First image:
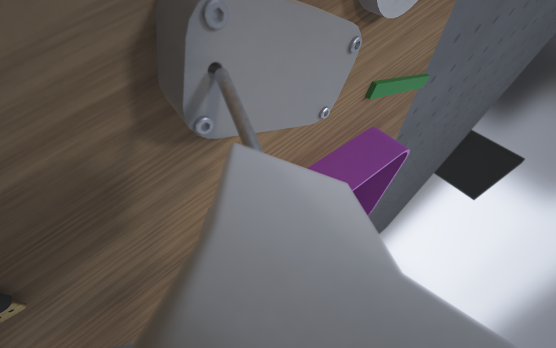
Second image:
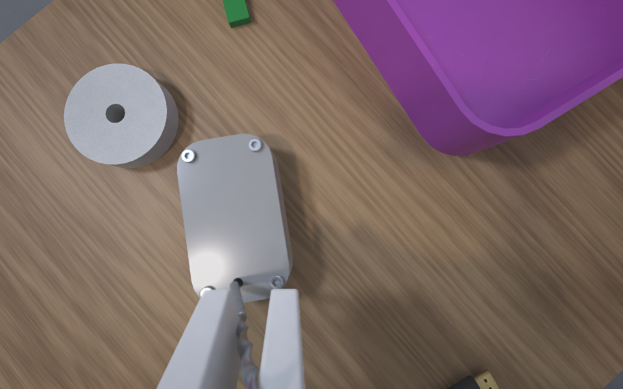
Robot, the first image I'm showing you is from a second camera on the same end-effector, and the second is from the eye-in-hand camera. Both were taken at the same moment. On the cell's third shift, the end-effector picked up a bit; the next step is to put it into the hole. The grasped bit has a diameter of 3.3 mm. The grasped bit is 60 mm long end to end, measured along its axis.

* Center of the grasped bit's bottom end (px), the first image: x=221, y=72
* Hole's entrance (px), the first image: x=215, y=70
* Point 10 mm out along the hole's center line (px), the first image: x=237, y=90
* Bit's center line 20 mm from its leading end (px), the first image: x=252, y=145
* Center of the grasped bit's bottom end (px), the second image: x=234, y=285
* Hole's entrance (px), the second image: x=237, y=283
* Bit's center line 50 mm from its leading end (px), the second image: x=250, y=375
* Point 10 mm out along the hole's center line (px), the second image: x=229, y=291
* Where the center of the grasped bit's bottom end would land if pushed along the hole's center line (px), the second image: x=236, y=283
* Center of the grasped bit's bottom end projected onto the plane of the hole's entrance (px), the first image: x=215, y=68
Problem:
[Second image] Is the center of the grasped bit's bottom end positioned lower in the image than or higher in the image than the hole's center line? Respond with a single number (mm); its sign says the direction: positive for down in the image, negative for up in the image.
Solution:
0
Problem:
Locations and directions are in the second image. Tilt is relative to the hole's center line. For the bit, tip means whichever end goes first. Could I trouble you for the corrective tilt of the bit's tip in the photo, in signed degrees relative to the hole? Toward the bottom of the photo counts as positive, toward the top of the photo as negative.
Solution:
+3°
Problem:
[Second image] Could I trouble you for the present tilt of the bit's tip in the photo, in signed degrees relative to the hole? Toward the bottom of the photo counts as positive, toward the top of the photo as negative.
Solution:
-3°
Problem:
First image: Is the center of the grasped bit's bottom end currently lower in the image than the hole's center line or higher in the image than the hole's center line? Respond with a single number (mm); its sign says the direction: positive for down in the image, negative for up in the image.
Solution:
0
